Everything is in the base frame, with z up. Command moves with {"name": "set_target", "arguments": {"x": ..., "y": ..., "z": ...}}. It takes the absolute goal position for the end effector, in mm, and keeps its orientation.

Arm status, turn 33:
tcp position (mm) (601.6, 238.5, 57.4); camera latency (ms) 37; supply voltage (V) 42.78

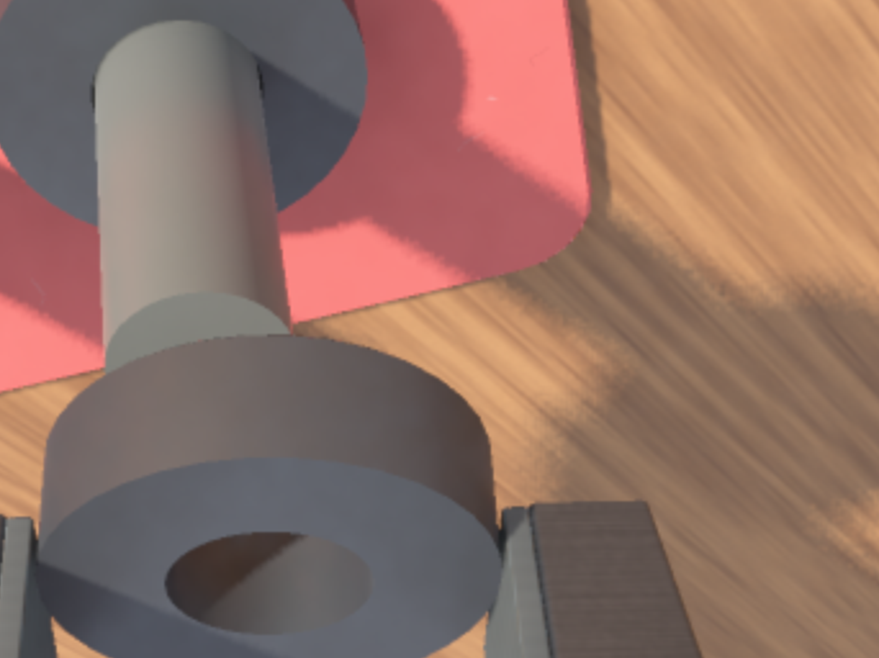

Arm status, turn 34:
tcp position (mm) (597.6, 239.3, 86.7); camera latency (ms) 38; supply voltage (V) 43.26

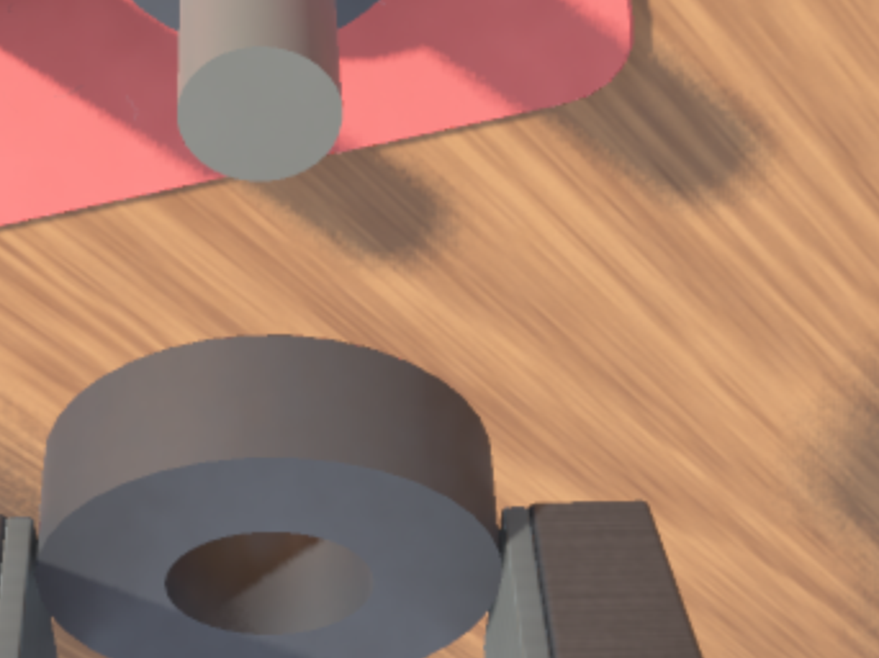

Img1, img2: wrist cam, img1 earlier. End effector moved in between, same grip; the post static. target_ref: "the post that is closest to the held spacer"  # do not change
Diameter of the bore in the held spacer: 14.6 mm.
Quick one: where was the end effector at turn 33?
(601.6, 238.5, 57.4)

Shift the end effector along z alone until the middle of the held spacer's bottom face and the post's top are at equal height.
{"name": "set_target", "arguments": {"x": 597.6, "y": 239.3, "z": 51.4}}
